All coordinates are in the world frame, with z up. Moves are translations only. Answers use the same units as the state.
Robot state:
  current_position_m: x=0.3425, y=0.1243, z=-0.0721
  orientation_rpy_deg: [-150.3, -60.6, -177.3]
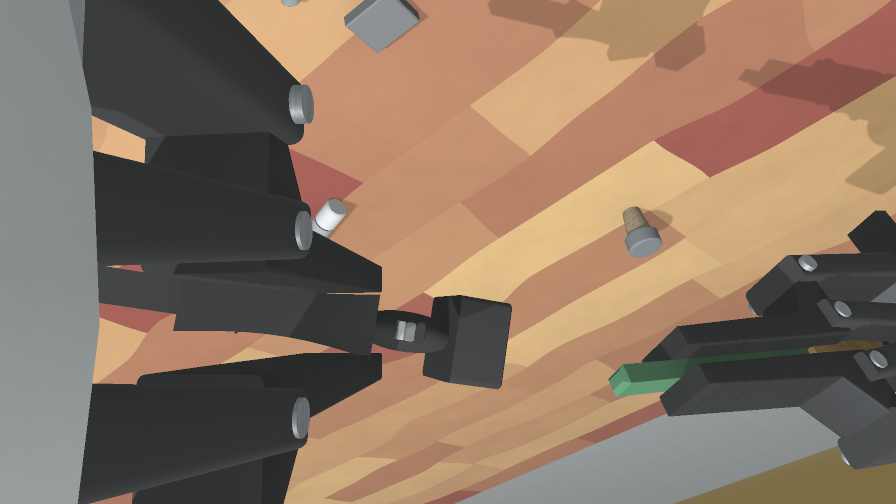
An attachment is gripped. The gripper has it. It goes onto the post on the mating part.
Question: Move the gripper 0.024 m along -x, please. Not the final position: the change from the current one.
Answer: x=-0.0240, y=0.0000, z=0.0000
